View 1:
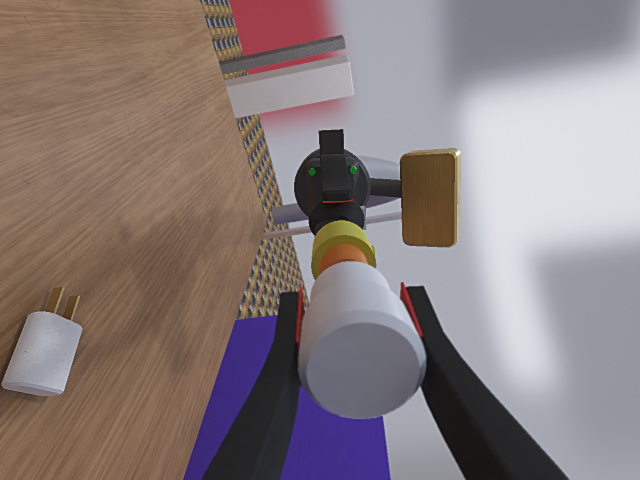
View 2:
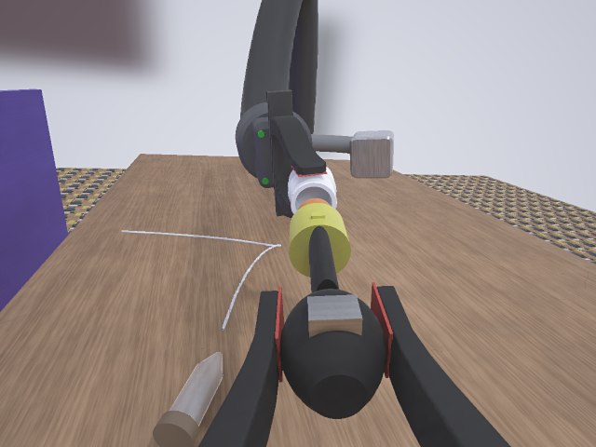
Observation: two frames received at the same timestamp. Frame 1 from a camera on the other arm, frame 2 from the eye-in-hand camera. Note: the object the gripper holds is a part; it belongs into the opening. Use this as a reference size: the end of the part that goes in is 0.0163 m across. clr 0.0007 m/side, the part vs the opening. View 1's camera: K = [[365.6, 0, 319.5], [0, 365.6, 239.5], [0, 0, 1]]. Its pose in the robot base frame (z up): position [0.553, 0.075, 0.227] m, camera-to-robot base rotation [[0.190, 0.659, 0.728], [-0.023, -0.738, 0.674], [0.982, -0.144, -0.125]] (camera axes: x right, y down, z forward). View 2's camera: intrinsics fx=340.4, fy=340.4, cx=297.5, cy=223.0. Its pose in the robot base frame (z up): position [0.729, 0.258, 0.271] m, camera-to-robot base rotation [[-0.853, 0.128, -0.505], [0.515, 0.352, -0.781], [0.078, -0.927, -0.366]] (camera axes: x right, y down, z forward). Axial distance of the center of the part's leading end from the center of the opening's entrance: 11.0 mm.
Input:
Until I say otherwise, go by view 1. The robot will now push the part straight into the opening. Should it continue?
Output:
Yes. It's lined up and straight, so slide it straight in.
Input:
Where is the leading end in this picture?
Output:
x=346, y=282
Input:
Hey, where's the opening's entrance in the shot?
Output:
x=350, y=298
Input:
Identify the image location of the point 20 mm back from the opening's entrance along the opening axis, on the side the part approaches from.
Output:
x=345, y=271
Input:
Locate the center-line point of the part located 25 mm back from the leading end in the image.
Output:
x=341, y=255
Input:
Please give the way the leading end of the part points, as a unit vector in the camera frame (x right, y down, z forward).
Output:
[-0.01, 0.29, -0.96]
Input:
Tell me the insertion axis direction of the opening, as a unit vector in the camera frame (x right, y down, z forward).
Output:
[0.00, 0.29, -0.96]
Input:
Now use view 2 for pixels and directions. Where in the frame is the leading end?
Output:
x=314, y=214
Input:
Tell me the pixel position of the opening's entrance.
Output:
x=313, y=204
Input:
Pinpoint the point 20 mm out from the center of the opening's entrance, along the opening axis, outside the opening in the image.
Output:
x=316, y=222
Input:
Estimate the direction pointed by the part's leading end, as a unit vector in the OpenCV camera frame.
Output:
[-0.01, -0.43, 0.90]
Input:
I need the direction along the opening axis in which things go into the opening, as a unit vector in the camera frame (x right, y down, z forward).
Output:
[-0.01, -0.44, 0.90]
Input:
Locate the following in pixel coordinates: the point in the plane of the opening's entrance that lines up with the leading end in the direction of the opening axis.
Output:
x=313, y=204
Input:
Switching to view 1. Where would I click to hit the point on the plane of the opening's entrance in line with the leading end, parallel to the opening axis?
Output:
x=348, y=298
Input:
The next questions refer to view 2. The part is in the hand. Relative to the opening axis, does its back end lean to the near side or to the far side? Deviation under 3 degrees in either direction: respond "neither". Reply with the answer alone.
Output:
neither
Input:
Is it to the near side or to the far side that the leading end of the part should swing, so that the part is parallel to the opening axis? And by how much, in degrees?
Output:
0 degrees
